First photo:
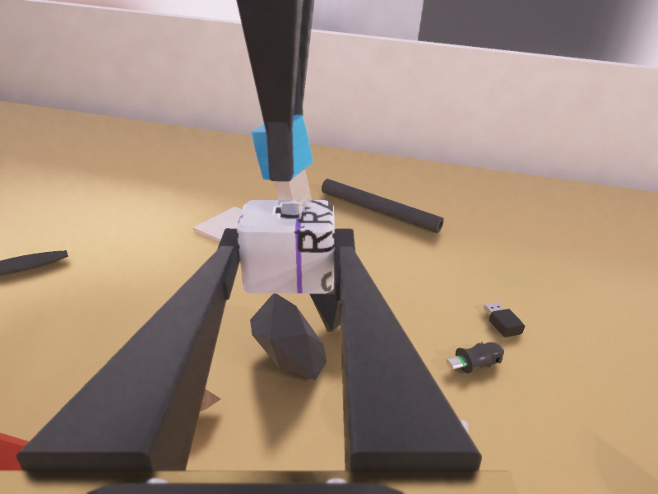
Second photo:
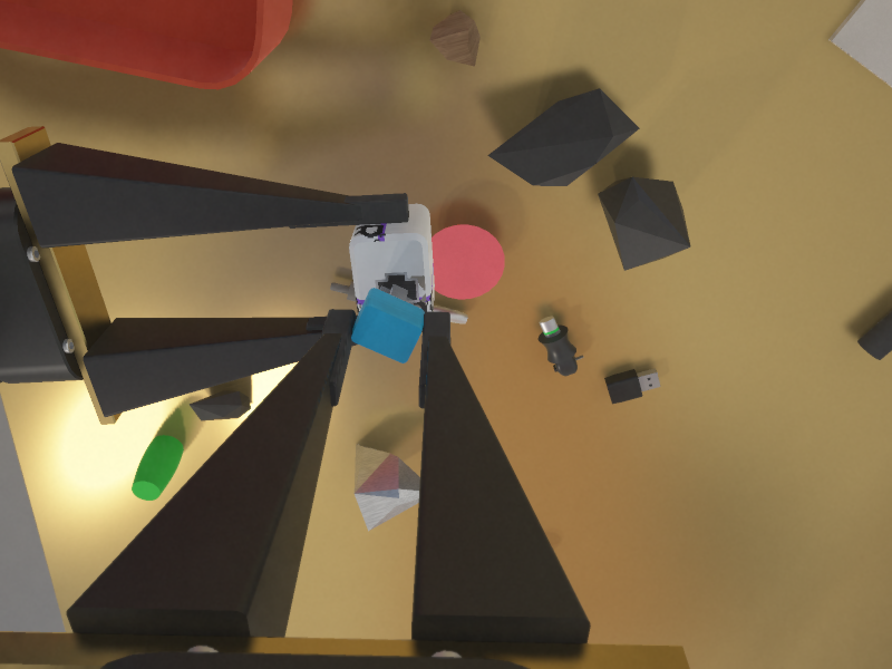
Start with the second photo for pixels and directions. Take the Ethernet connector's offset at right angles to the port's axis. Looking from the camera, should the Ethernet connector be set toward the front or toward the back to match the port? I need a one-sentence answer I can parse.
It should be set toward the front.
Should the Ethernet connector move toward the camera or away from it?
toward
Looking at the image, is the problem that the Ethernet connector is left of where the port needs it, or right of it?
It's left of it.
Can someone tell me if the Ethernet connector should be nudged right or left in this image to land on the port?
It should be nudged right.
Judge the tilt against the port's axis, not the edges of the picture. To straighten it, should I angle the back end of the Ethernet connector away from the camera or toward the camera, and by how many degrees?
Away from the camera, 11 degrees
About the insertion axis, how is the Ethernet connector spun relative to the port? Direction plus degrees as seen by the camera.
CW 28°
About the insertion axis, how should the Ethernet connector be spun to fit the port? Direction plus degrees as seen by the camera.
CCW 28°
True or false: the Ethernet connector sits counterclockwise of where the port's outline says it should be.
False.
